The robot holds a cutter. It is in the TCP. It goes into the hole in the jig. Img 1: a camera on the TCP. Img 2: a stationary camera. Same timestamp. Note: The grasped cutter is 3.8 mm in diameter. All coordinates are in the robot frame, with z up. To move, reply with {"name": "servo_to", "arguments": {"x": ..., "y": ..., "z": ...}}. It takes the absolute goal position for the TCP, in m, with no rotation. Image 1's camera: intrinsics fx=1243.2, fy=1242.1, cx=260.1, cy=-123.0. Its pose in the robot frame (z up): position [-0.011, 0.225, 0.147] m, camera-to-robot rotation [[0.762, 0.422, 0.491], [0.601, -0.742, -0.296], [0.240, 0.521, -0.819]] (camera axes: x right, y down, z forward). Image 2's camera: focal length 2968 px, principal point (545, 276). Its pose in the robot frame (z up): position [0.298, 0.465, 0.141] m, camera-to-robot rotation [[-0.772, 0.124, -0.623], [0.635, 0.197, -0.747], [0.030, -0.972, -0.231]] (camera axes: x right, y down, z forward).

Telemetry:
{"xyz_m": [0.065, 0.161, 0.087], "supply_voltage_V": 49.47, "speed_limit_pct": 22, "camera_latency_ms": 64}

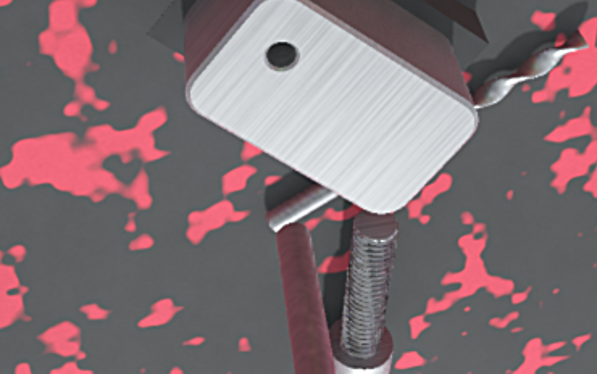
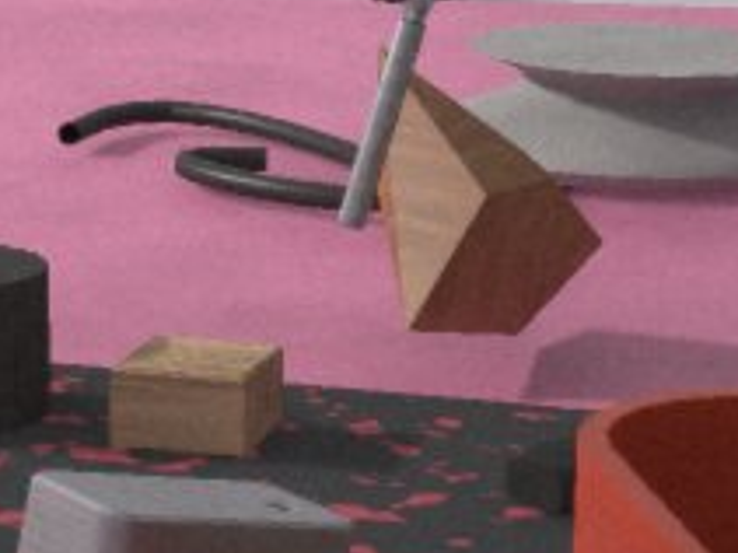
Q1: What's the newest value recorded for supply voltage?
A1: 49.47 V

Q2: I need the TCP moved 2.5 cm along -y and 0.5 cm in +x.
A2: {"name": "servo_to", "arguments": {"x": 0.070, "y": 0.136, "z": 0.087}}
